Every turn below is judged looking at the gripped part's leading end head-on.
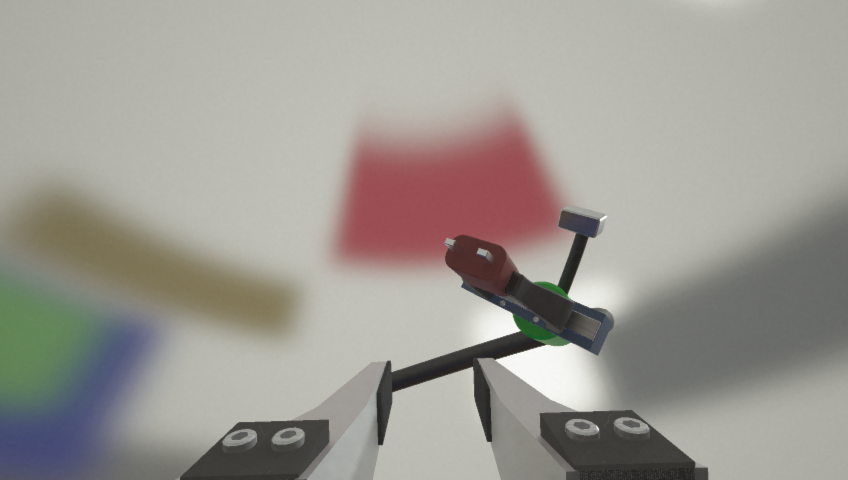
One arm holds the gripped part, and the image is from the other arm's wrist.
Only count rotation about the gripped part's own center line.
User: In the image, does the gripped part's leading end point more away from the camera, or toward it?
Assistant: Toward
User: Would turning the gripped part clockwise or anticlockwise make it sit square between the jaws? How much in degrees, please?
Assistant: 5° clockwise
